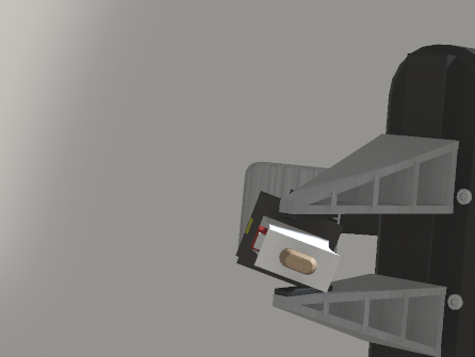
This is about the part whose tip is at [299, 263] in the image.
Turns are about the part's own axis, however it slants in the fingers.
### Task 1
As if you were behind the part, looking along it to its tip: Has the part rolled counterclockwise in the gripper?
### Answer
yes

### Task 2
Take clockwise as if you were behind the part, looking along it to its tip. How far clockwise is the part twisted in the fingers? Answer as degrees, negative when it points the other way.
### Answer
-17

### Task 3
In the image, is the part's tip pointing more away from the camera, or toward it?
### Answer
toward

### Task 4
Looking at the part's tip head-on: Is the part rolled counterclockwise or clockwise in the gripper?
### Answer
clockwise
